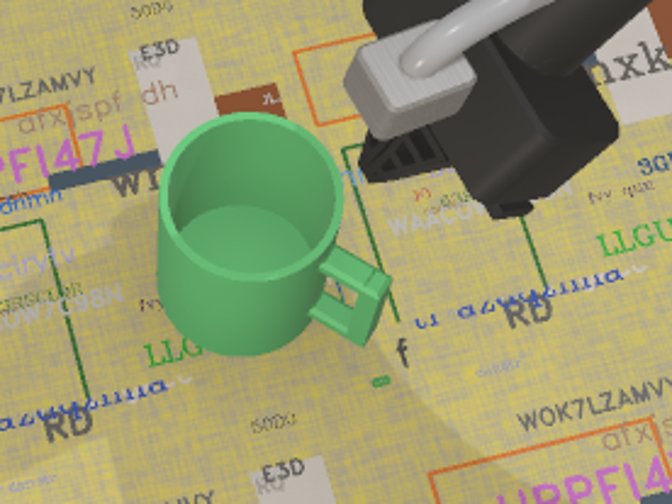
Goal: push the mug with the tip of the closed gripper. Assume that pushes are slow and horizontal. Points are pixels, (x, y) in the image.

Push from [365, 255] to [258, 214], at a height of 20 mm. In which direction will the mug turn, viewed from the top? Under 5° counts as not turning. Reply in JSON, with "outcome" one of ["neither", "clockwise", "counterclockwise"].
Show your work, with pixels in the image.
In the image, it goes mostly left.
The center of mass is at [256, 251]. Projected to the push's height, it's at [254, 268].
The push's line passes above the center of mass.
Pushing left, above the center of mass, turns it counterclockwise.
Answer: {"outcome": "counterclockwise"}
